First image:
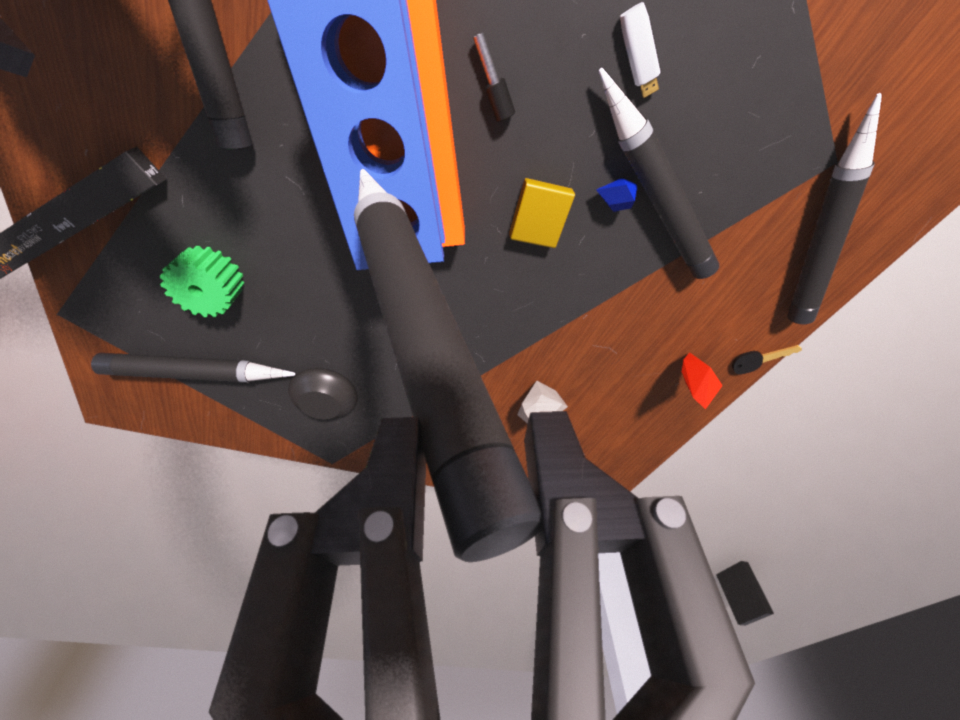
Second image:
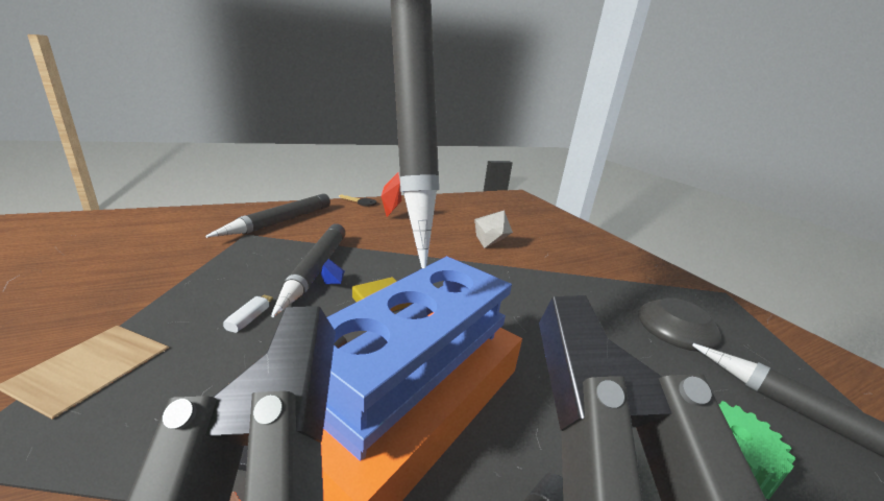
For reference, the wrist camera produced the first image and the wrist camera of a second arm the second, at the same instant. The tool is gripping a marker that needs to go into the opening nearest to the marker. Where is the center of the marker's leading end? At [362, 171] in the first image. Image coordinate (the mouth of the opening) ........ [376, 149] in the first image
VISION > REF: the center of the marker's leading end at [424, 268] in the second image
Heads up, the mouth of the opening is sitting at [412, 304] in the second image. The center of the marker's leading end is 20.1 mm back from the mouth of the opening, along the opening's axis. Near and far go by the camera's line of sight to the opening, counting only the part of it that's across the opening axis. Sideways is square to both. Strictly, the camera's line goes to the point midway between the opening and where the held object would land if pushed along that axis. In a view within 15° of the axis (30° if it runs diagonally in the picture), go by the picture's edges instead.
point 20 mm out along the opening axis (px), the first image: [368, 163]
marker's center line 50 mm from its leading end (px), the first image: [388, 239]
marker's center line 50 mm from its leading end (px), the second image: [418, 156]
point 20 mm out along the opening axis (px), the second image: [415, 267]
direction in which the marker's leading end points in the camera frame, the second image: [0.04, 0.99, 0.12]
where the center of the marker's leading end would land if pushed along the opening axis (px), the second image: [420, 304]
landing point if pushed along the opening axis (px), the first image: [371, 157]

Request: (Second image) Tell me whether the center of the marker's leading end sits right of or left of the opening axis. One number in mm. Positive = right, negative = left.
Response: 4.1

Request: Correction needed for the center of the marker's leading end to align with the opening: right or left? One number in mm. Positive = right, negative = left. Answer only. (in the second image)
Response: -4.1

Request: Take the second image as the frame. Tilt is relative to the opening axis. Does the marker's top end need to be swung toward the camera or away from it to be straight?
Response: The top end needs to be swung toward the camera.

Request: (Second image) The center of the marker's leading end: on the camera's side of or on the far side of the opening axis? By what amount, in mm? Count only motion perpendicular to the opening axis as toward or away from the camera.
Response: far side, 0.3 mm

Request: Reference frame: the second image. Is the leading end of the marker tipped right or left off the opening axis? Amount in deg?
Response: right, 8°

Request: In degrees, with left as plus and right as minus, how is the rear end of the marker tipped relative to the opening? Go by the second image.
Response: +8°

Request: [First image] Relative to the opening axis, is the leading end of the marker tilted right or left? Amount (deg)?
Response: left, 19°

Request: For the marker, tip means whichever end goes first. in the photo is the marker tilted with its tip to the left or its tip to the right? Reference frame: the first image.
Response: left
